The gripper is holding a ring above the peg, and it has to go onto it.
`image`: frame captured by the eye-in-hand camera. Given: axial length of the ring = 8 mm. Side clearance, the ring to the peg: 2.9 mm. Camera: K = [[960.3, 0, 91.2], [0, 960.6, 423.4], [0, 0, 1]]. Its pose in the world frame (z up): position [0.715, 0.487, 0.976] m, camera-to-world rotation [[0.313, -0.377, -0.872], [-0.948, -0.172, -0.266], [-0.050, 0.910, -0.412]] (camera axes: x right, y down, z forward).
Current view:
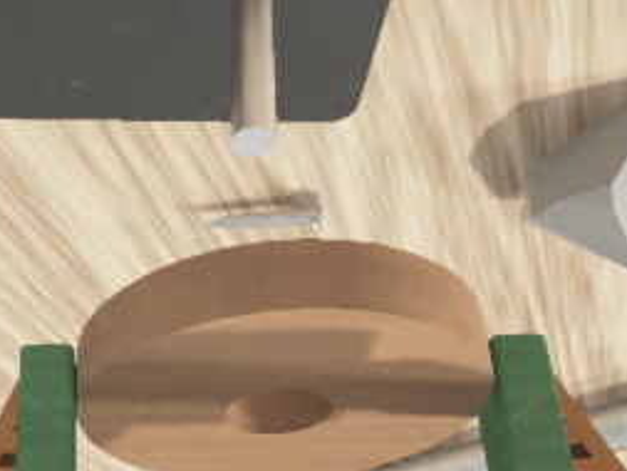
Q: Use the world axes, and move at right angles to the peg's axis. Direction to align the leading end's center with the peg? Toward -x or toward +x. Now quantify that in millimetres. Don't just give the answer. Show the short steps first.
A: Move to the right ≈ -1.6 mm, along [0.48, -0.88, 0.00]
Move further from the camera ≈ 7.6 mm, along [-0.88, -0.48, 0.00]
x: -1.6 × 0.48 + 7.6 × -0.88 = -7.5 mm
=> 7.5 mm -x
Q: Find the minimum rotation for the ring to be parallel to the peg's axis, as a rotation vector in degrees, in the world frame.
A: [-3, -1, 0]
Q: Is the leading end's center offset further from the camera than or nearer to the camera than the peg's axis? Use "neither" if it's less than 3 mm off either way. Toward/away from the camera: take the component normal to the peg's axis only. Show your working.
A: Leading end at (272, 350), peg at (253, 142)
Gap along the axis ≈ 37.0 mm
Pushed straight on, it lands at (264, 102)
Its miss has a component of 39.3 px nearer to the camera
Scale that way ≈ 5.17 px/mm
Offset = 39.3 / 5.17 = 7.6 mm
=> Nearer
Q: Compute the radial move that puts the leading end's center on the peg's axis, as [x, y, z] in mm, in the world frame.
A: [-7.4, -2.2, 0.0]
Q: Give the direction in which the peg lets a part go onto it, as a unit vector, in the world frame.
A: [0.00, 0.00, -1.00]
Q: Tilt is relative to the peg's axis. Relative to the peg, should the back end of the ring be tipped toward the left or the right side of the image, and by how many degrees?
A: Toward the left side, 3 degrees
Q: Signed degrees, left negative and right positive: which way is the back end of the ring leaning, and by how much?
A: +3°
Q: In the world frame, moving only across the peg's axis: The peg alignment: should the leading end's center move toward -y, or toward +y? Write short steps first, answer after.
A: Move to the right ≈ -1.6 mm, along [0.48, -0.88, 0.00]
Move further from the camera ≈ 7.6 mm, along [-0.88, -0.48, 0.00]
y: -1.6 × -0.88 + 7.6 × -0.48 = -2.2 mm
=> -y
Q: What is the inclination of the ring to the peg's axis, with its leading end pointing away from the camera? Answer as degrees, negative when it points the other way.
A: -1
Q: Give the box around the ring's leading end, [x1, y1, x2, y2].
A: [77, 237, 480, 429]
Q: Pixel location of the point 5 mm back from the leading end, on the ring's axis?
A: (276, 390)
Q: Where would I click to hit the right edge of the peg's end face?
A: (276, 140)
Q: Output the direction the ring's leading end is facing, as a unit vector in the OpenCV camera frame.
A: [0.00, -0.91, 0.41]
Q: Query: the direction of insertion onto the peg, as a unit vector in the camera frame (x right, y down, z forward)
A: [0.05, -0.91, 0.41]
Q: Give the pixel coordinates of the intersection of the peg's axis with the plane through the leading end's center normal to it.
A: (259, 381)
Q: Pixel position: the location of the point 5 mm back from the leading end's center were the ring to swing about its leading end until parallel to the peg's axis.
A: (273, 390)
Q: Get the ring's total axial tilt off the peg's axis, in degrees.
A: 3
